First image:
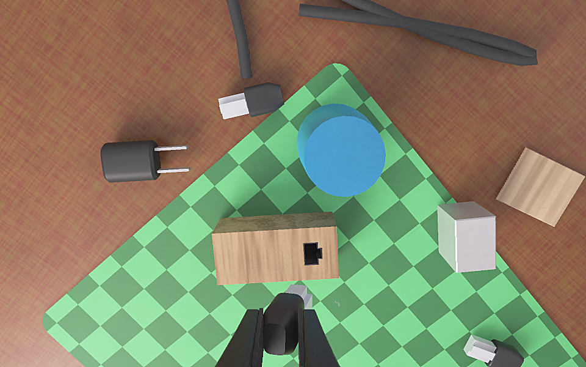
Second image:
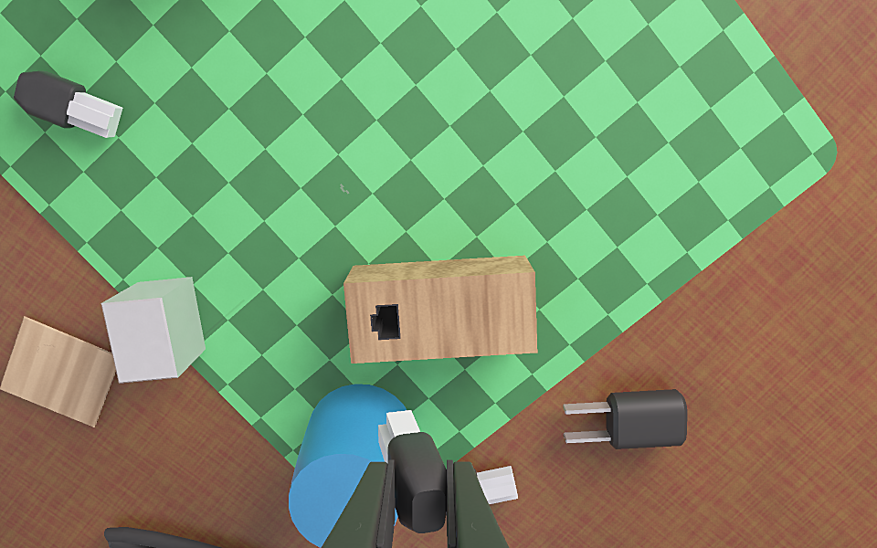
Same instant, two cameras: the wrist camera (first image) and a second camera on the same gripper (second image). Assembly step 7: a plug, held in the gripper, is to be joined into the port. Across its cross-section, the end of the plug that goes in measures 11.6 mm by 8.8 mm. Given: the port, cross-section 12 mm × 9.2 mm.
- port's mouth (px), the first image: [311, 253]
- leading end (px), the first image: [298, 298]
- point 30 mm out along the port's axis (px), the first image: [313, 276]
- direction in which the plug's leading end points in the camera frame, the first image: [0.24, -0.14, 0.96]
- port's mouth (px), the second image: [388, 322]
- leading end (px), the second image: [398, 430]
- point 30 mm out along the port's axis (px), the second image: [381, 350]
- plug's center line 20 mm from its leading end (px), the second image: [414, 473]
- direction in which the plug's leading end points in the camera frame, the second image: [-0.24, -0.30, 0.92]
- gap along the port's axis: 69.3 mm
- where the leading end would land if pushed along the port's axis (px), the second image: [409, 343]
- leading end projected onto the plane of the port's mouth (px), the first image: [297, 239]
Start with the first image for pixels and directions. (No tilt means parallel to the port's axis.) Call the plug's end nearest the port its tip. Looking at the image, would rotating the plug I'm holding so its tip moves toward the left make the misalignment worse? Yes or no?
No
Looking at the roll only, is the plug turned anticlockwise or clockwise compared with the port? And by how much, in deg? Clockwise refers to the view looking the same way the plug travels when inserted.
4° clockwise
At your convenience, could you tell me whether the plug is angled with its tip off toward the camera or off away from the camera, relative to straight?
Away
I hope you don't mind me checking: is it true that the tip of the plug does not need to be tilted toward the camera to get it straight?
No
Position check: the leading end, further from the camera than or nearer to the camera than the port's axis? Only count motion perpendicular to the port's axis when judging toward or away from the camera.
nearer
